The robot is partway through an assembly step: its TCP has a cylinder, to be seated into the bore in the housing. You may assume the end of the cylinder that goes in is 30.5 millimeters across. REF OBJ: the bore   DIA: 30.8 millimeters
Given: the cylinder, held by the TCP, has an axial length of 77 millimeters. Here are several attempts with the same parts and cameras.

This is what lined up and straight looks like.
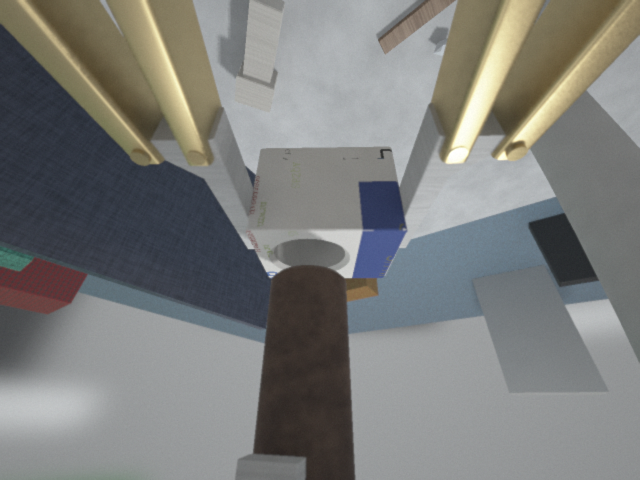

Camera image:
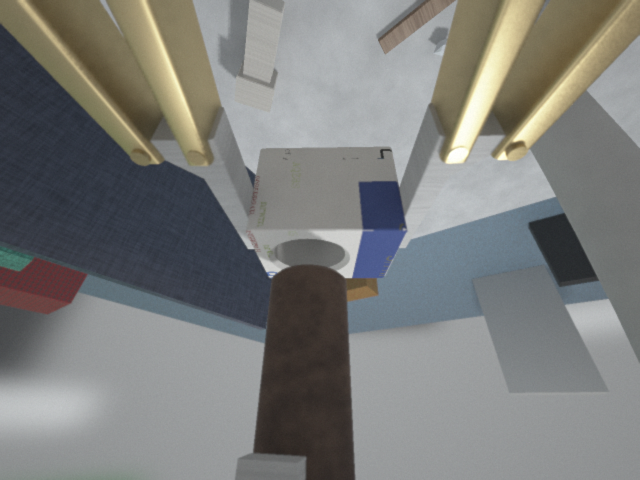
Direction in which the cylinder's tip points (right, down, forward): [0.01, -0.86, 0.50]

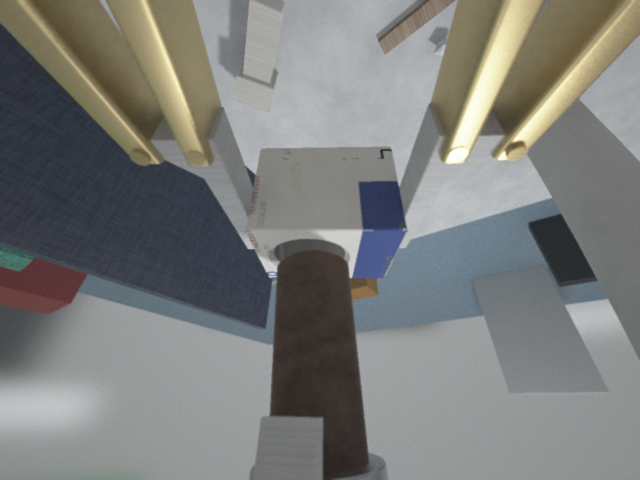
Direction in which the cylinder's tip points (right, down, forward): [-0.04, -0.86, 0.51]

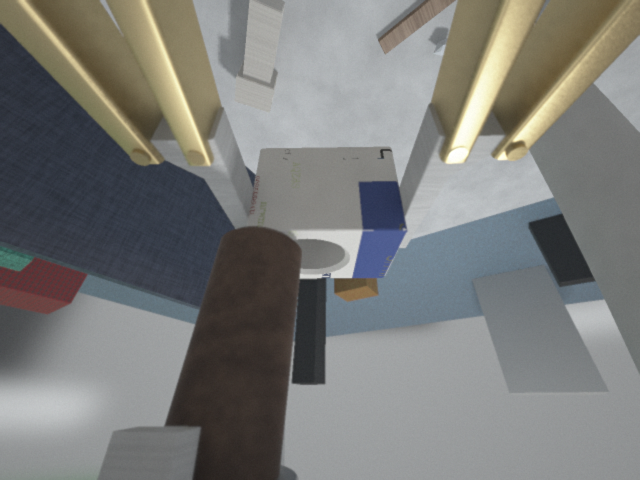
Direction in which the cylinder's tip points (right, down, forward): [0.05, -0.84, 0.53]

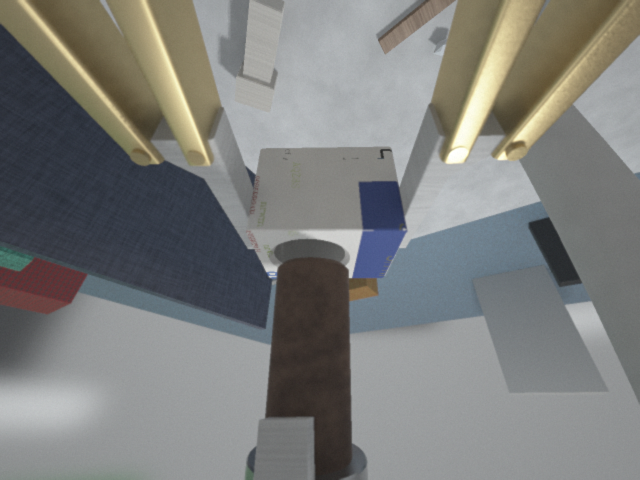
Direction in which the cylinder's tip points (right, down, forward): [0.02, -0.93, 0.36]

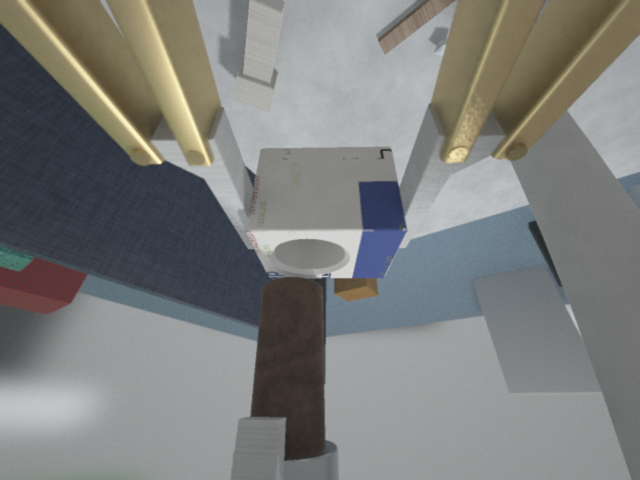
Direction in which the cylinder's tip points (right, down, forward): [-0.02, -0.88, 0.47]
